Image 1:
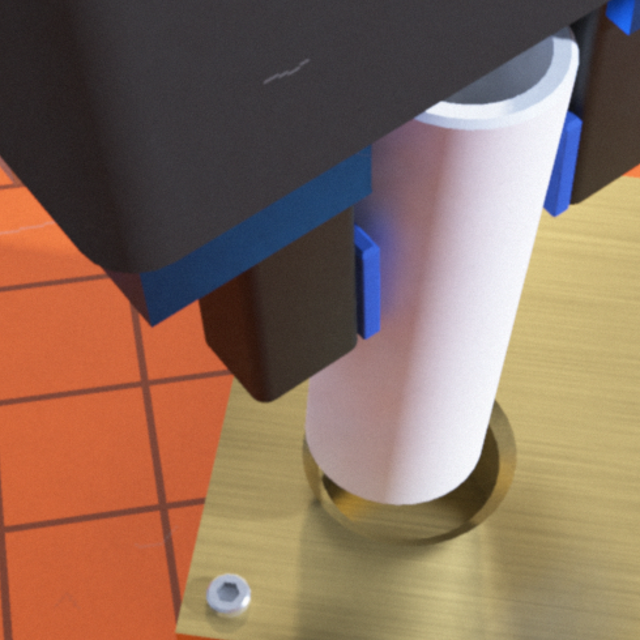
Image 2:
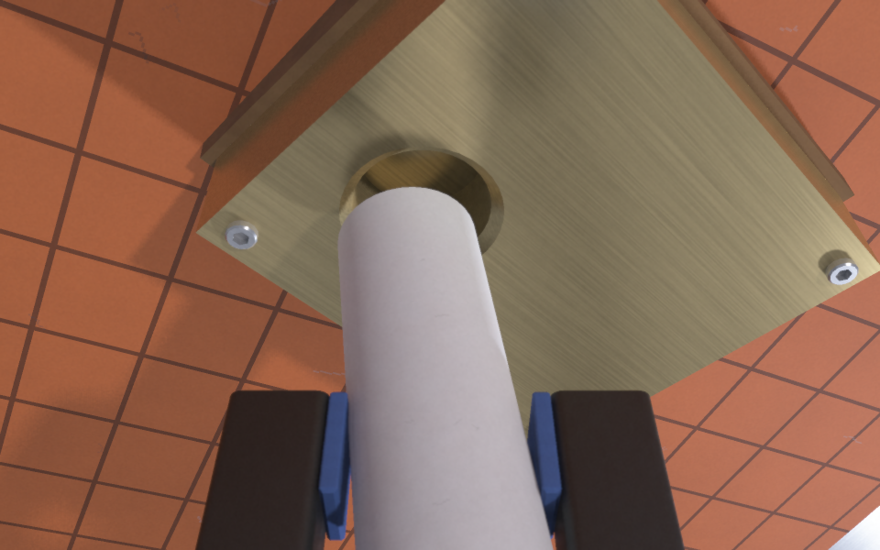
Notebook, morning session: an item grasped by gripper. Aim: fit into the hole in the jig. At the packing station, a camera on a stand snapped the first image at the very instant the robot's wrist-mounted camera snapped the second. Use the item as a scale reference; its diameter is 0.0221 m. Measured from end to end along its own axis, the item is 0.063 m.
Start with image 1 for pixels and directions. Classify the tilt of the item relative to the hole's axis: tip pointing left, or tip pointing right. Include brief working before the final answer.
Tip at x=394, y=428
50 mm back along its center line: x=443, y=141
If it were straight, that would be at x=405, y=165
The difference has a component of 36.5 px right
At about 10.17 px/mm, that's 36.5 / 10.17 = 3.6 mm
Its tail end leans asin(3.6 / 50) = 4° that way, so its tip points left
Final answer: left

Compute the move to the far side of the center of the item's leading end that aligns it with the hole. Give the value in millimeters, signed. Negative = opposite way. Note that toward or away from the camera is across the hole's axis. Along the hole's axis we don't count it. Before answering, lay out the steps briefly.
Image 1: tip at x=394, y=428, hole at x=409, y=450
Image 2: tip at x=407, y=242, hole at x=421, y=215
Let g be the gap along the axis, d the offset away from image 1's camera, and s the offset to the right in image 1
s ≈ -2.1 mm
In image 1 it looks 2.6 mm out along the axis: 0.51 g + 0.86 d + 0.01 s = 2.6
In image 2 it looks 4.4 mm out along the axis: 0.63 g - 0.59 d + 0.51 s = 4.4
Solving: g = 7.4 mm, d = -1.4 mm
Final answer: 1.4

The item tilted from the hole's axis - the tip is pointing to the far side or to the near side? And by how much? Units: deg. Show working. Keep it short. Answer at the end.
Tip at x=394, y=428
50 mm back along its center line: x=443, y=141
If it were straight, that would be at x=405, y=165
The difference has a component of 26.9 px to the far side
At about 7.81 px/mm, that's 26.9 / 7.81 = 3.4 mm
Its tail end leans asin(3.4 / 50) = 4° that way, so its tip points to the near side
Final answer: near side, 4°
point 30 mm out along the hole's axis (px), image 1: x=417, y=316
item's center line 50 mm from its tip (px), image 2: x=448, y=516
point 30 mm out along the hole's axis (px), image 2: x=423, y=349
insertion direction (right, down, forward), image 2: [-0.03, -0.68, 0.73]
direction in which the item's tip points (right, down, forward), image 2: [-0.12, -0.67, 0.73]
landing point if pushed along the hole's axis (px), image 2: x=407, y=214
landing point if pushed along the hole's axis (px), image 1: x=392, y=458
